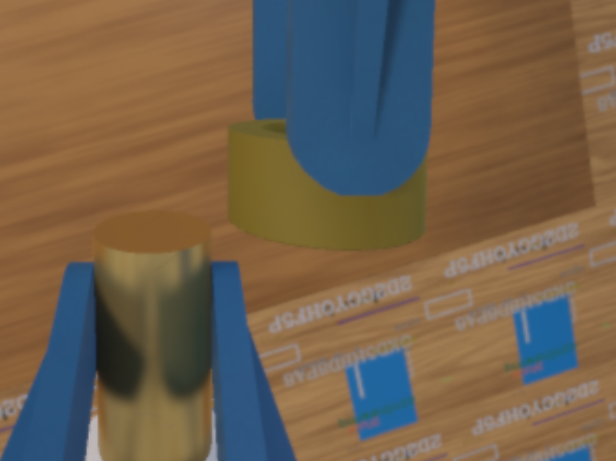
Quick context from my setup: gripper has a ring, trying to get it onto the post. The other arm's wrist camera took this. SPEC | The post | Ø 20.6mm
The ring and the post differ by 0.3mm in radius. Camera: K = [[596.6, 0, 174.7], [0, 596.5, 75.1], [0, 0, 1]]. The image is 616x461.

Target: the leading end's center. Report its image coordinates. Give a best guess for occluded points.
(322, 219)
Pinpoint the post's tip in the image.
(152, 229)
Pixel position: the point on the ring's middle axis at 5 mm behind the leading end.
(323, 191)
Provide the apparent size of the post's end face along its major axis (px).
118 px
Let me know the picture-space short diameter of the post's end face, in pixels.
43 px
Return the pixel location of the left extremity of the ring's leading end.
(227, 216)
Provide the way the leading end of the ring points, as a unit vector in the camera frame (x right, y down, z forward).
[-0.01, 1.00, 0.04]
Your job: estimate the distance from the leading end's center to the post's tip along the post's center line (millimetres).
1.9 mm
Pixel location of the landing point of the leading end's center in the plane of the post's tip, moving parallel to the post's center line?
(322, 230)
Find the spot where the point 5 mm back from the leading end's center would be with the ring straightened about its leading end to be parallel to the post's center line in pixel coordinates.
(323, 191)
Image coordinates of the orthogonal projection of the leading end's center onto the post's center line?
(152, 219)
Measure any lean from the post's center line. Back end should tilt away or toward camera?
toward
